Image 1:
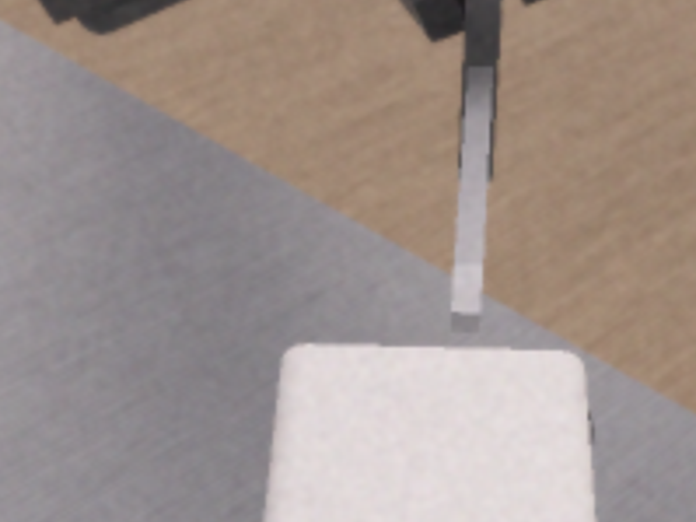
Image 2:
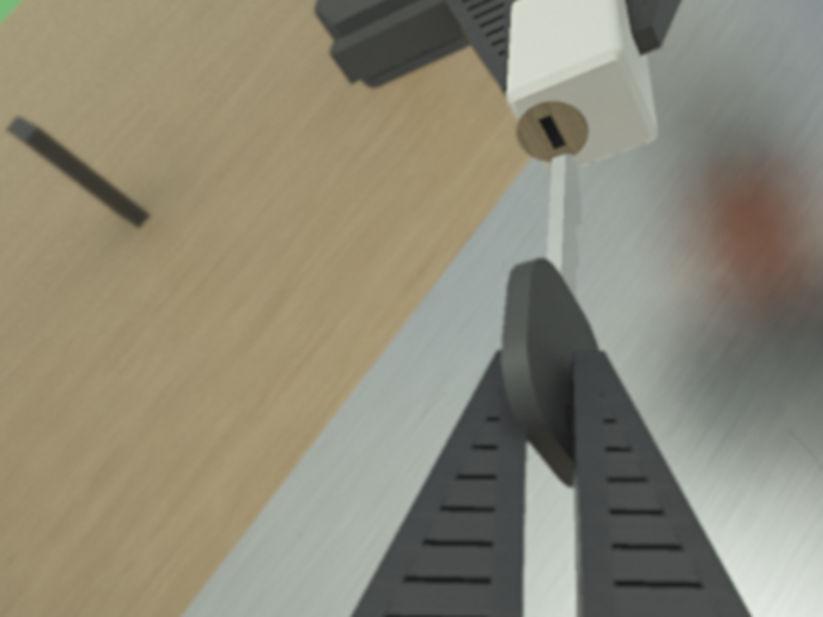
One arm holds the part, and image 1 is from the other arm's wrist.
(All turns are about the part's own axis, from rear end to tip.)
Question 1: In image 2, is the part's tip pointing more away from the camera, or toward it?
away
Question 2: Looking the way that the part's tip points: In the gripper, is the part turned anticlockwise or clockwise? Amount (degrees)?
anticlockwise, 25°
